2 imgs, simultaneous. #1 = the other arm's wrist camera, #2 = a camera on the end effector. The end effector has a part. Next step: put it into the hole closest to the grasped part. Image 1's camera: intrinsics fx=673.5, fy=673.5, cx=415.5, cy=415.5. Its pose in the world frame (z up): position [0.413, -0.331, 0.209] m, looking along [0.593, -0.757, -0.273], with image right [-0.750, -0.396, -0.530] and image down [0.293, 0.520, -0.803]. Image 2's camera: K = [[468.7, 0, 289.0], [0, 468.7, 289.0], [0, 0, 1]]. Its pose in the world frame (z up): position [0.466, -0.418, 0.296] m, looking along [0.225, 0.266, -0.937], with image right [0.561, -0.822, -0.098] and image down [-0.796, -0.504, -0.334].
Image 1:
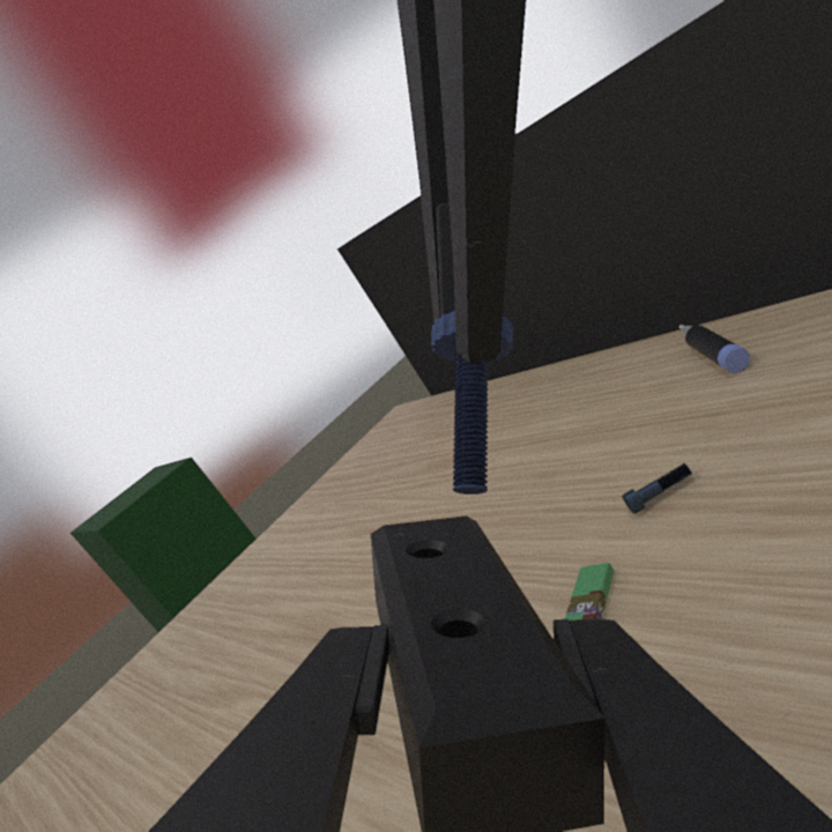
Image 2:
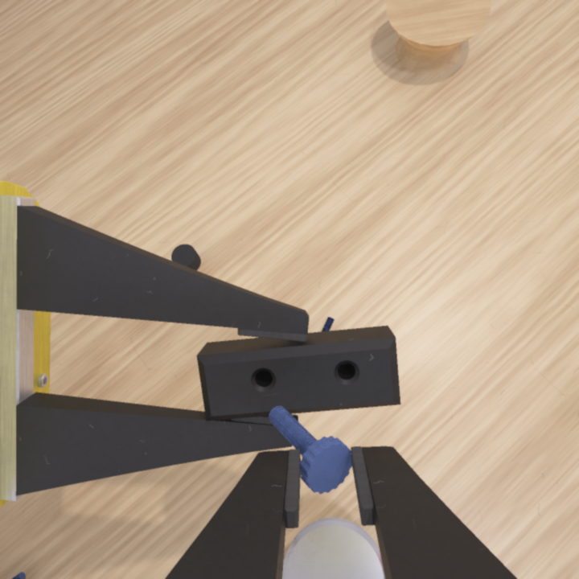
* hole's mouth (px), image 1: [457, 622]
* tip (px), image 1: [470, 491]
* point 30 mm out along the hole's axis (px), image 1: [447, 407]
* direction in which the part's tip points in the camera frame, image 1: [-0.04, 0.95, -0.32]
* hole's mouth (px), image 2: [263, 380]
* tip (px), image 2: [276, 414]
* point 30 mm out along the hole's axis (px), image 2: [250, 425]
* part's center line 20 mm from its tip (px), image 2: [318, 456]
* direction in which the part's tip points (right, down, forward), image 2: [-0.49, -0.25, 0.84]
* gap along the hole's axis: 16.9 mm
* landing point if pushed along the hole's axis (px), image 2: [280, 389]
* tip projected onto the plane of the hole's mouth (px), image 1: [474, 602]
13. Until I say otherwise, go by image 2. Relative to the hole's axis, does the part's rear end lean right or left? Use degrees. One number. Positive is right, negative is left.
32
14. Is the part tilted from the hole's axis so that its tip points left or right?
left
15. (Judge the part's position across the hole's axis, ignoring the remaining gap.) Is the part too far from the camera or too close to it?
Too far from the camera, by 1.8 mm.
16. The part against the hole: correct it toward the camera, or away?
toward the camera
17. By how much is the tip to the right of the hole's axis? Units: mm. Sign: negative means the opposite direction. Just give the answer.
5.7
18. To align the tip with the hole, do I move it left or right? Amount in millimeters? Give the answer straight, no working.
left, 5.7 mm
